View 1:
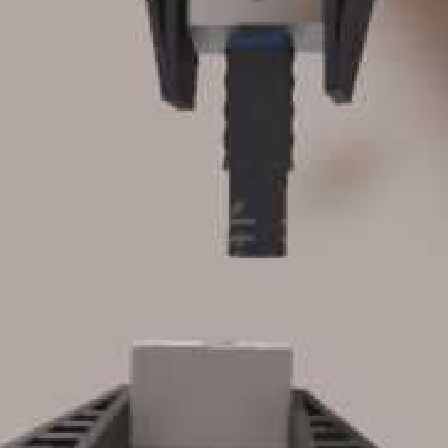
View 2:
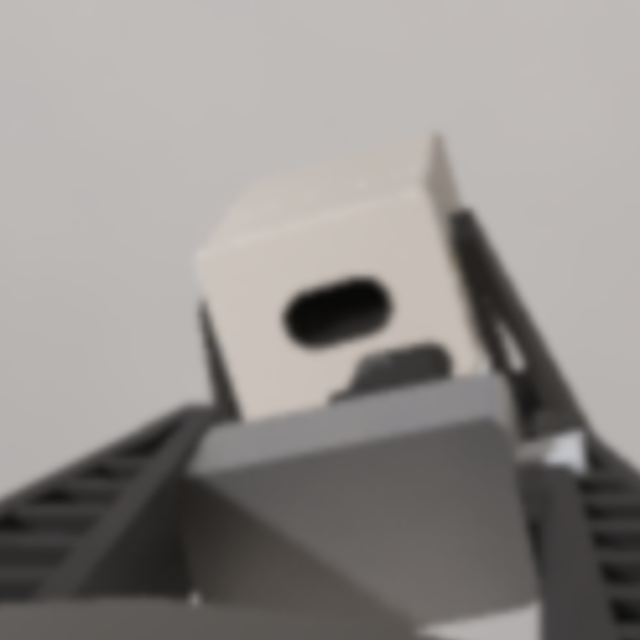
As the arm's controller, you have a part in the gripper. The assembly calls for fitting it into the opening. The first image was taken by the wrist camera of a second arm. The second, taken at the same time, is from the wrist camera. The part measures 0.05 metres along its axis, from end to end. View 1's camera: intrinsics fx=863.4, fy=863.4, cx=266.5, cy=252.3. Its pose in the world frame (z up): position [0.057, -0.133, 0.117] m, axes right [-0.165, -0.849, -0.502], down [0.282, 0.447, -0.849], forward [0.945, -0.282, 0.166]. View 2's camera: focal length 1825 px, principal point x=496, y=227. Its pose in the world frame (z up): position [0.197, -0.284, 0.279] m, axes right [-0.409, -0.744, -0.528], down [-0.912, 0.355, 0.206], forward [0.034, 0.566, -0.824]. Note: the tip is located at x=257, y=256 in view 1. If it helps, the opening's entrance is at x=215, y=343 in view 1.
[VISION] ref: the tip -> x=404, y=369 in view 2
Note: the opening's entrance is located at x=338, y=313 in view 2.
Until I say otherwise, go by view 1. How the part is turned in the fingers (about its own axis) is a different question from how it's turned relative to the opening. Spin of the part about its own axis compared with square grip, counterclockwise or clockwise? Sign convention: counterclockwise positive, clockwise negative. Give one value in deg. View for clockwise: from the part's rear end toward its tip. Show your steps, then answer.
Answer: Across its tip, its midline runs from x=229, y=256 to x=284, y=256
Square in the fingers, that would run from x=231, y=257 to x=283, y=256
So it's rolled about 14° counterclockwise
Final answer: +14
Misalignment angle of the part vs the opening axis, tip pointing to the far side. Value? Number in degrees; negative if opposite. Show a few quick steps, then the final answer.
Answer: Tip at x=257, y=256
30 mm back along its center line: x=259, y=82
If it were straight, that would be at x=262, y=81
The difference has a component of 1.4 px to the far side
At about 1.65 px/mm, that's 1.4 / 1.65 = 0.8 mm
Its rear end leans asin(0.8 / 30) = 2° that way, so its tip points to the near side
Final answer: -2
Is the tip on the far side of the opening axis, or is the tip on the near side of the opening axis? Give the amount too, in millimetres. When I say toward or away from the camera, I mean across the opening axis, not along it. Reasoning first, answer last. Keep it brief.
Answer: View 1: tip at x=257, y=256, opening at x=215, y=343
View 2: tip at x=404, y=369, opening at x=338, y=313
Let g be the gap along the axis, d the offset away from view 1's camera, and s the offset to the right in view 1
s ≈ 6.6 mm
In view 1 it looks 14.7 mm out along the axis: 1.0 g + 0.02 d = 14.7
In view 2 it looks 3.0 mm out along the axis: 0.25 g - 0.78 d - 0.58 s = 3.0
Solving: g = 14.8 mm, d = -4.0 mm
Final answer: 4.0 mm to the near side
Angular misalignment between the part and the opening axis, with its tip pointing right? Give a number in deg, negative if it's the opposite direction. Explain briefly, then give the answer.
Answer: Tip at x=257, y=256
30 mm back along its center line: x=259, y=82
If it were straight, that would be at x=262, y=81
The difference has a component of 2.4 px left
At about 5.85 px/mm, that's 2.4 / 5.85 = 0.4 mm
Its rear end leans asin(0.4 / 30) = 1° that way, so its tip points right
Final answer: +1
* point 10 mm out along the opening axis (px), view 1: x=217, y=285
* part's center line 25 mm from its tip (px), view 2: x=384, y=441
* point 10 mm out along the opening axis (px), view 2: x=329, y=336
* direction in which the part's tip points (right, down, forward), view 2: [0.02, -0.16, 0.99]
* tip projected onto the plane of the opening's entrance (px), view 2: x=410, y=331
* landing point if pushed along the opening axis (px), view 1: x=254, y=345
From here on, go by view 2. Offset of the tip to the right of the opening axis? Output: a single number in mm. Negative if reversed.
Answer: +7.6
